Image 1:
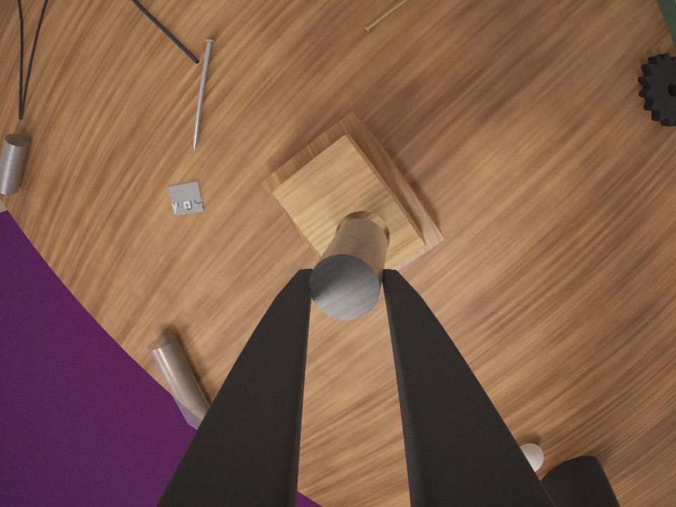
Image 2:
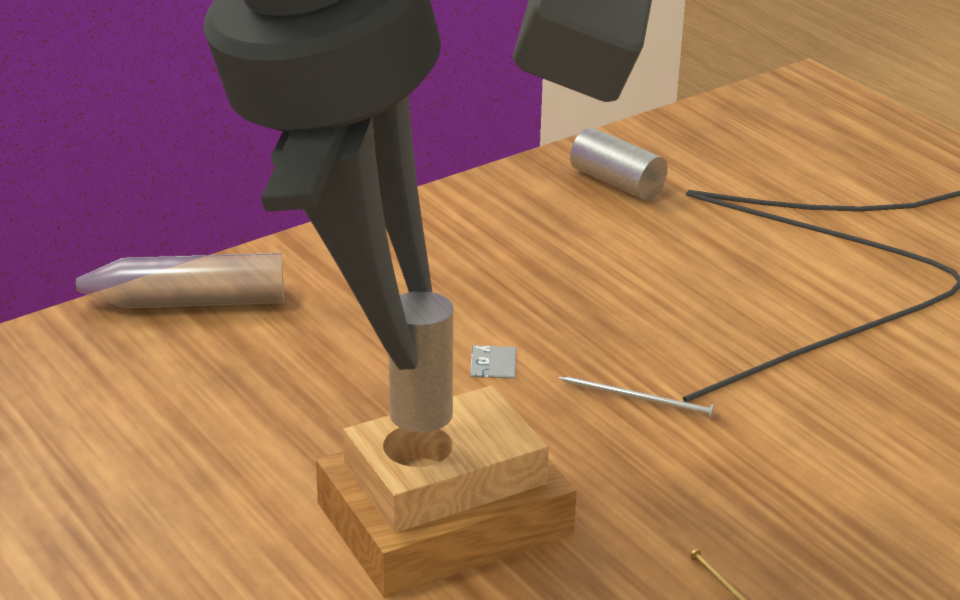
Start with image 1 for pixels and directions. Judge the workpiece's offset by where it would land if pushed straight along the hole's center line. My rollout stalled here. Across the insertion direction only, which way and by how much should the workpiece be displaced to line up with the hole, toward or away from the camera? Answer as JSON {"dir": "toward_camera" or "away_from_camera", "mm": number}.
{"dir": "away_from_camera", "mm": 1.4}
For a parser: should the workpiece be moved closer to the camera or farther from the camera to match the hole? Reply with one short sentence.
It should be moved farther from the camera.
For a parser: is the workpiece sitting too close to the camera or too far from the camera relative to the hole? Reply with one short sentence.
It is too close to the camera.
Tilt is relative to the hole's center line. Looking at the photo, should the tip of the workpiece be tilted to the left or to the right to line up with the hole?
To the left.
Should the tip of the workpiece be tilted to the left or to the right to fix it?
The tip should be tilted to the left.
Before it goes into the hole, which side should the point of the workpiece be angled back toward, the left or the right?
It should be angled back toward the left.
